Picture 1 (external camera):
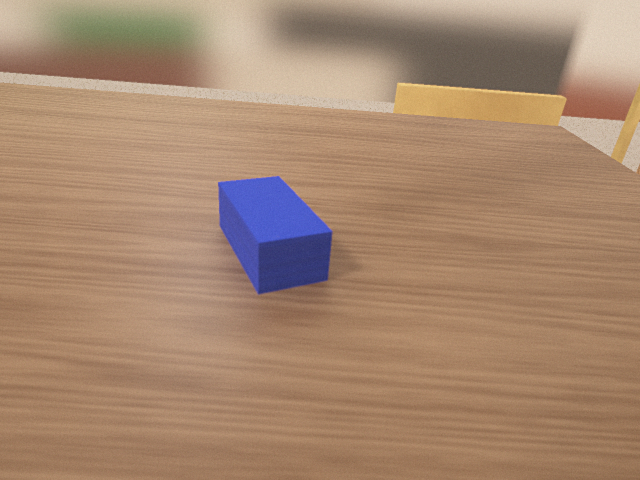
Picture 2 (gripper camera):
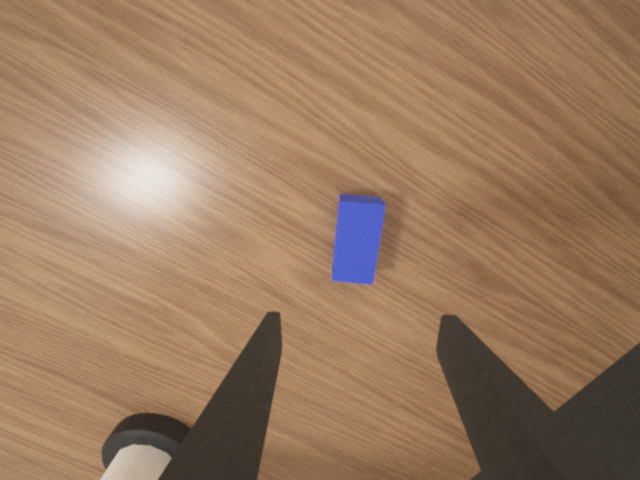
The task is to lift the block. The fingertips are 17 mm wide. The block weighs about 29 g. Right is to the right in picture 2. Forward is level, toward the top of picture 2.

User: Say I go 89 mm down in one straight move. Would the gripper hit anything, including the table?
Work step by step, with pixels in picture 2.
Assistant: Path of the gripper's tip: [359, 331] to [347, 243]
Height above the table: 110 mm to 21 mm
Nothing is in the way.
Answer: No.
